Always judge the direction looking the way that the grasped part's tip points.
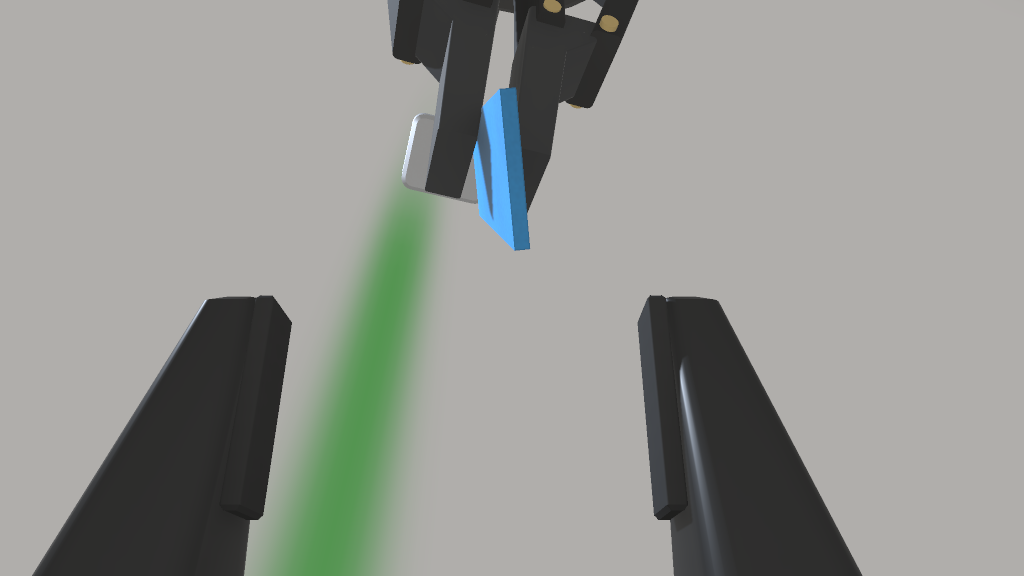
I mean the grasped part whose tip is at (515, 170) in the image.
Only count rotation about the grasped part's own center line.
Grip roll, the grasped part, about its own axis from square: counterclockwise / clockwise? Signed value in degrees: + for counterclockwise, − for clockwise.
-18.7
